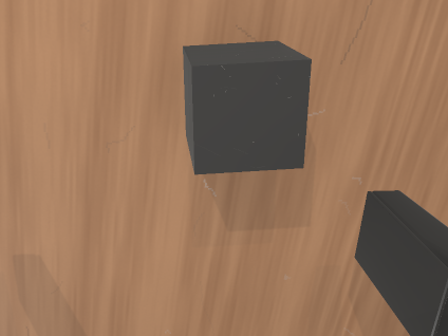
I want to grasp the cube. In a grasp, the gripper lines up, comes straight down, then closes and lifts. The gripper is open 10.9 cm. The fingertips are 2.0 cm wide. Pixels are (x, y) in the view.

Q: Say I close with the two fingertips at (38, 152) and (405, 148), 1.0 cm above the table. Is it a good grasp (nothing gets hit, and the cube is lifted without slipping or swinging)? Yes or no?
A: Yes
